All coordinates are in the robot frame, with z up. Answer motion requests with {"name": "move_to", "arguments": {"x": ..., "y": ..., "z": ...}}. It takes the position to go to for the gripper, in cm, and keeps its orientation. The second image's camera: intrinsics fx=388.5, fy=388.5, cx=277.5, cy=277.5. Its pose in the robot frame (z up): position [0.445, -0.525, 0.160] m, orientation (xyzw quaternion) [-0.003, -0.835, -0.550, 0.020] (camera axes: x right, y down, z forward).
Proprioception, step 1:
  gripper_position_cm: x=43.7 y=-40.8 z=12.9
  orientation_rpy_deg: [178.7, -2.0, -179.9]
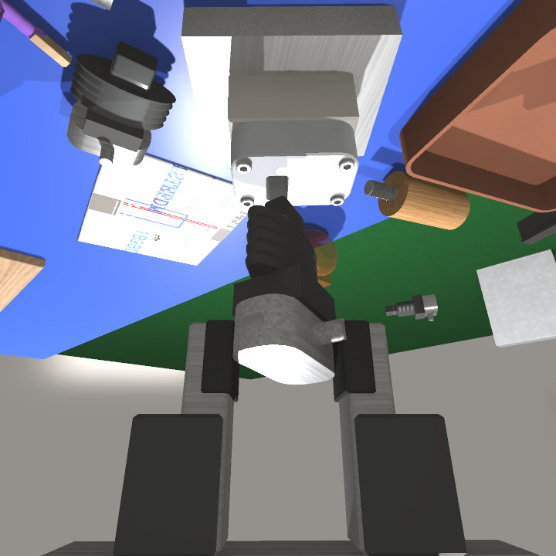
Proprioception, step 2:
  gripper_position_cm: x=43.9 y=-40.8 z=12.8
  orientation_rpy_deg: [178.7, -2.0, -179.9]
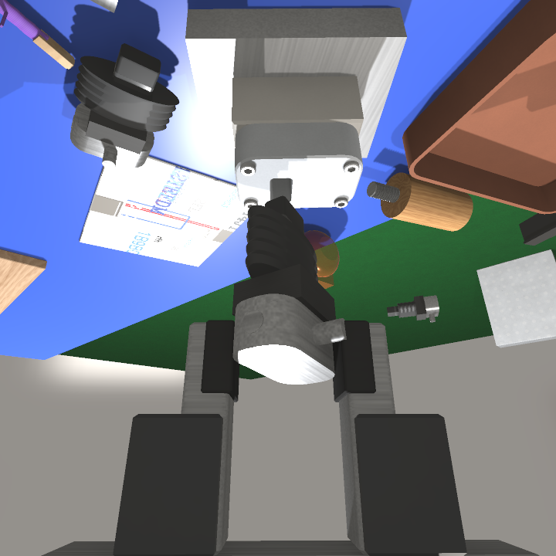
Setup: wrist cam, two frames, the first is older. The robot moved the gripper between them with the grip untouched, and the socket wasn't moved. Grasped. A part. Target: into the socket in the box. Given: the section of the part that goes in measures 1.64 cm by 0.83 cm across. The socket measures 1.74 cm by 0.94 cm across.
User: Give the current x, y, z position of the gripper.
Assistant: x=43.9 y=-40.8 z=12.8
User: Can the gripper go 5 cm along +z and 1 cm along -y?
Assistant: {"name": "move_to", "arguments": {"x": 43.9, "y": -41.8, "z": 17.8}}
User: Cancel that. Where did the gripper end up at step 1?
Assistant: x=43.7 y=-40.8 z=12.9
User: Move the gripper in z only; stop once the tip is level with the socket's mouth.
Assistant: {"name": "move_to", "arguments": {"x": 43.9, "y": -40.8, "z": 10.7}}
